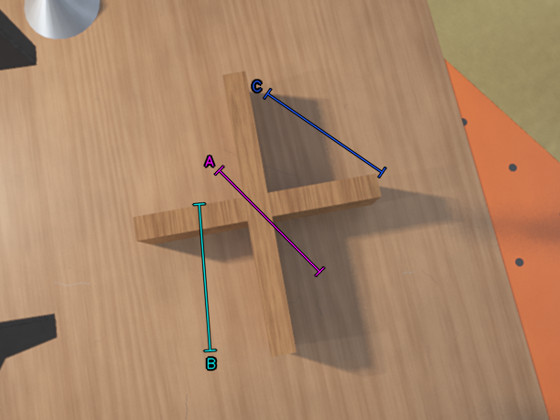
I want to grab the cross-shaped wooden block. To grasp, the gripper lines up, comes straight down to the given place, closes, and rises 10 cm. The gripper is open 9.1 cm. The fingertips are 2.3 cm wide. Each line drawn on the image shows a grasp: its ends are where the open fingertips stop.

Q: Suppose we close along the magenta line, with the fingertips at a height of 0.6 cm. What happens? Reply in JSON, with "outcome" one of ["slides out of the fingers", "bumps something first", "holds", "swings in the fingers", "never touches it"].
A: {"outcome": "holds"}
